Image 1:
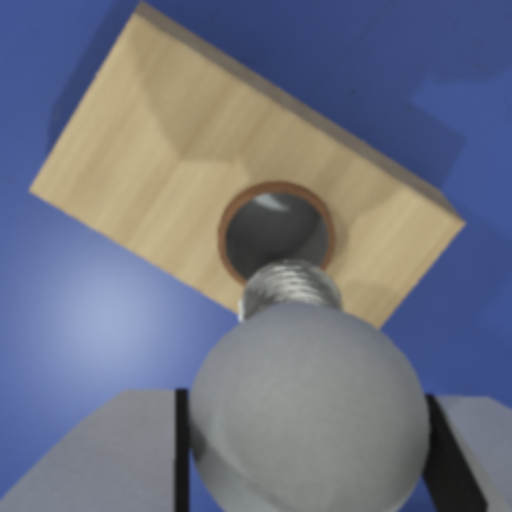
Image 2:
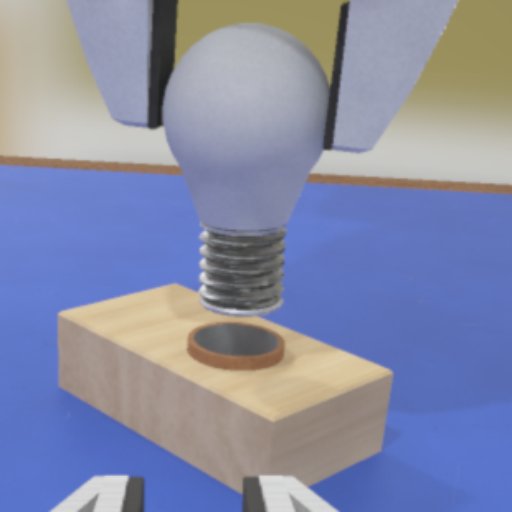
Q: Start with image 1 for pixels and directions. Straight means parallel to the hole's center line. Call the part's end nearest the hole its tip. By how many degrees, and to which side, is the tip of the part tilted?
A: 2.0° to the right
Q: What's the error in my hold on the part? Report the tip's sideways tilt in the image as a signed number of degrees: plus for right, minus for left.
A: 2.0°
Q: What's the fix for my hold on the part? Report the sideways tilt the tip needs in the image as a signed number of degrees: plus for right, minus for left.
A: -2.0°
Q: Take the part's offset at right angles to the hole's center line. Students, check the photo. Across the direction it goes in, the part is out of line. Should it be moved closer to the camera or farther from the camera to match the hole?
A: Closer
